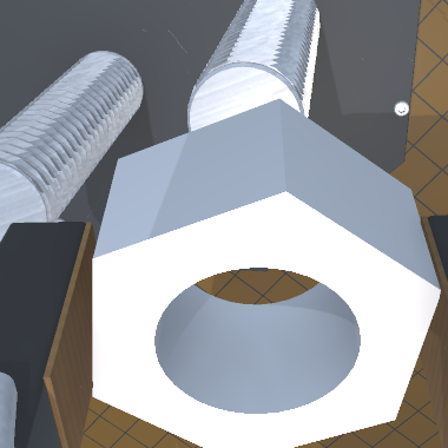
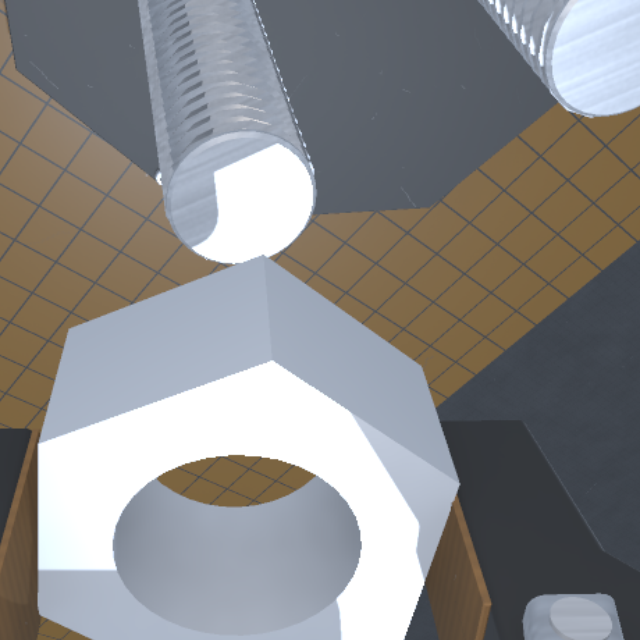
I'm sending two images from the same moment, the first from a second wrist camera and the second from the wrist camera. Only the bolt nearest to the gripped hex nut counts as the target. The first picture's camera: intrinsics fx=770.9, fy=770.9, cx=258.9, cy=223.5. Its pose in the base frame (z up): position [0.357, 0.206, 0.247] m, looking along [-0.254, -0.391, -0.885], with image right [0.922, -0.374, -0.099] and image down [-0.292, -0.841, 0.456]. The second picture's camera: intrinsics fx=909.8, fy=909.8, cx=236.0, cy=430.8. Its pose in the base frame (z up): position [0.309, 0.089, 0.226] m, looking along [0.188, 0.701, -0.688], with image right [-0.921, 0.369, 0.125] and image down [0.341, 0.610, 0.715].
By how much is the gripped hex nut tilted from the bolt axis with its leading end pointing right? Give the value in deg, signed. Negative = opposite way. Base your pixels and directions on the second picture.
+4.7
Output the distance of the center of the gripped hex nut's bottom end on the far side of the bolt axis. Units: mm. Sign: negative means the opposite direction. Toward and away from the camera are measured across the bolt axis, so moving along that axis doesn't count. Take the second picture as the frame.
-1.4
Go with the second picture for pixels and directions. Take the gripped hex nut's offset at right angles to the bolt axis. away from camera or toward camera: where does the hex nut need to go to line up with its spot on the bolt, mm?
away from camera, 1.4 mm
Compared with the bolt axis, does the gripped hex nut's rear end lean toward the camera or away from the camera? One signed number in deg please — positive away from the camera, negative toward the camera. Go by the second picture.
-10.4
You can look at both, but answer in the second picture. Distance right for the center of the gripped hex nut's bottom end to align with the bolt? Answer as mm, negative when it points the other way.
+6.9
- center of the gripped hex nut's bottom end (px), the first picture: (256, 240)
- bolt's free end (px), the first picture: (245, 122)
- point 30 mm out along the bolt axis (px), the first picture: (223, 185)
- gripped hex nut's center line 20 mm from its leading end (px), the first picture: (257, 344)
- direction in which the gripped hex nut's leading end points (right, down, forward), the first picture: [-0.01, -0.60, 0.80]
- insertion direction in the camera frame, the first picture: [0.10, -0.46, 0.88]
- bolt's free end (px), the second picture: (242, 204)
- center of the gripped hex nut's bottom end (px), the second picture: (234, 428)
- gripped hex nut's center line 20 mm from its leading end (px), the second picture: (237, 549)
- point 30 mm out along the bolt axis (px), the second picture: (272, 330)
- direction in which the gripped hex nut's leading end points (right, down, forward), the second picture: [-0.01, -0.60, 0.80]
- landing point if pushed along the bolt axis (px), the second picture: (196, 205)
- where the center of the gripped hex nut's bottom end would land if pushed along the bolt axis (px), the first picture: (281, 124)
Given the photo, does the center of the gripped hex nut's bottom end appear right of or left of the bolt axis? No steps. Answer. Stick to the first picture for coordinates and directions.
right
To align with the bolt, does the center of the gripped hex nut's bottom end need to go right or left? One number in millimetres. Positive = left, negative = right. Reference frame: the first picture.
+6.8
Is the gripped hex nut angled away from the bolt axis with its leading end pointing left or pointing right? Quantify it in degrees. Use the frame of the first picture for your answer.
left, 8.5°
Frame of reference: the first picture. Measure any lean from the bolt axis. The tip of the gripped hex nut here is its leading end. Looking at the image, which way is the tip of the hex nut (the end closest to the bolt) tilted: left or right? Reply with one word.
left
